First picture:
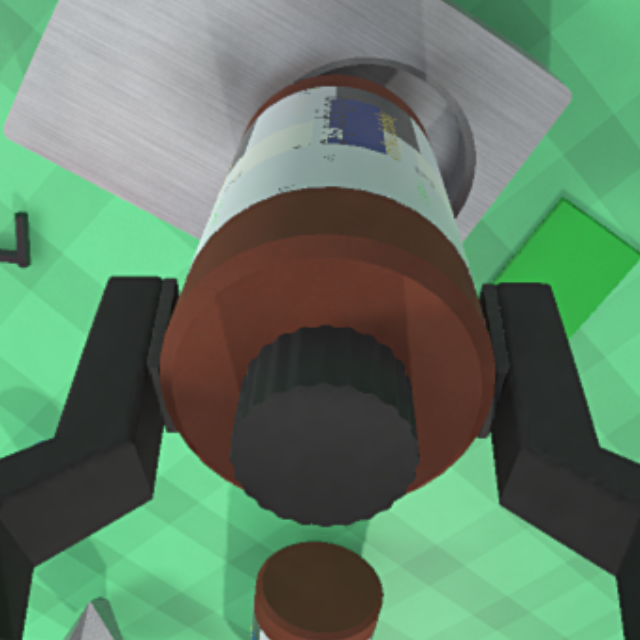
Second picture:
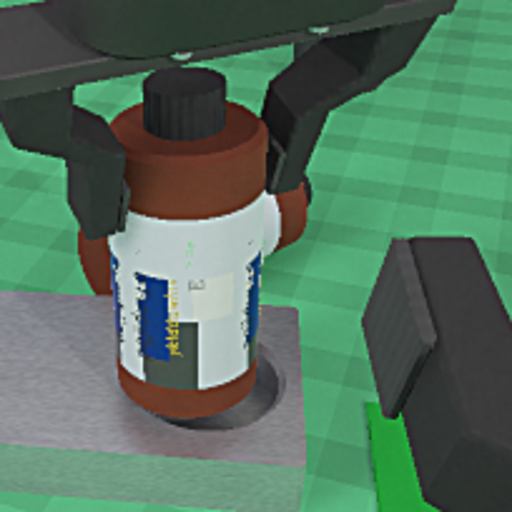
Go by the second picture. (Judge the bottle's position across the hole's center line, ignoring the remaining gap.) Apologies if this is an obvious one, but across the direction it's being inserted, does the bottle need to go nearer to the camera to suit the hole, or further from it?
further
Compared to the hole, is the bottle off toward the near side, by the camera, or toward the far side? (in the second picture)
Toward the near side, 3.1 mm.
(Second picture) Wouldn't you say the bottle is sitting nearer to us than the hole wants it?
Yes
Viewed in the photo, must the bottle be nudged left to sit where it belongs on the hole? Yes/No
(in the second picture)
No
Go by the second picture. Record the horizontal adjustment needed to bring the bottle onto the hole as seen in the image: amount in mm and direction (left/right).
6.2 mm right
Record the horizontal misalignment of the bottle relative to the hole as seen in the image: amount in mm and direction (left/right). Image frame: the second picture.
6.2 mm left
